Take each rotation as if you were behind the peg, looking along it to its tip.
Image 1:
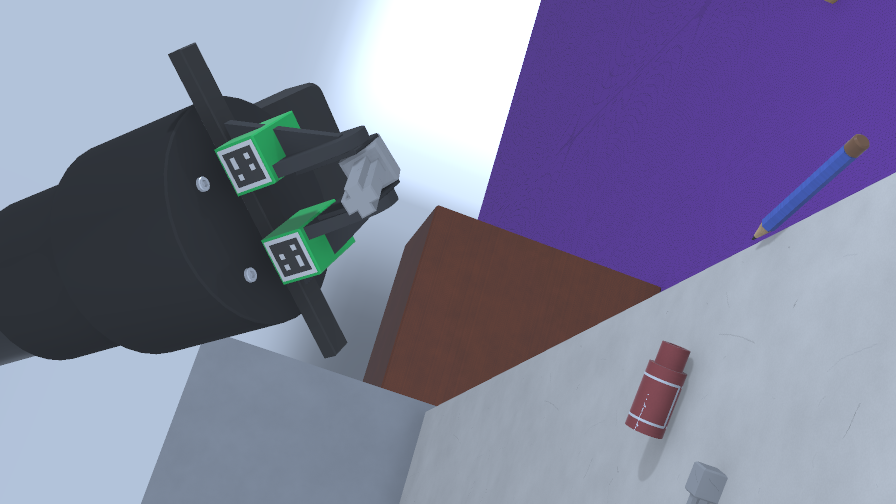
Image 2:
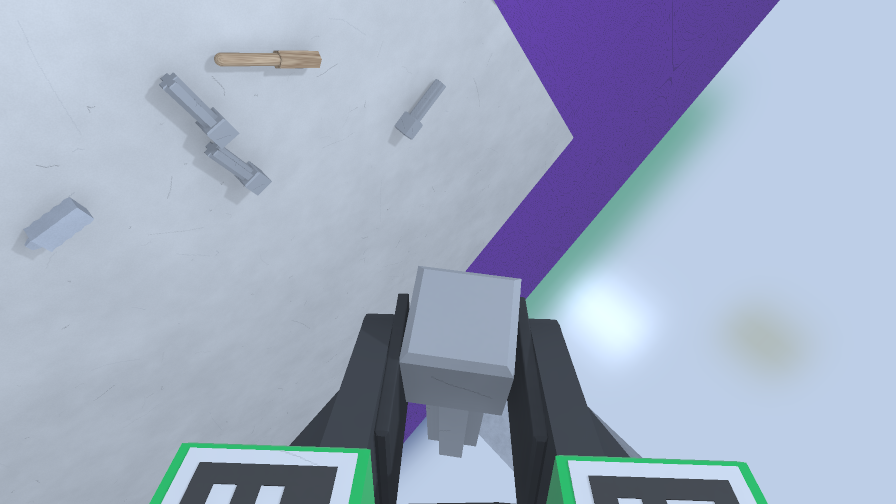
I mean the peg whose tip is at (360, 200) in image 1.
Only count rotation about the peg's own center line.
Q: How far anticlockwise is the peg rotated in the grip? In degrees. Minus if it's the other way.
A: -6
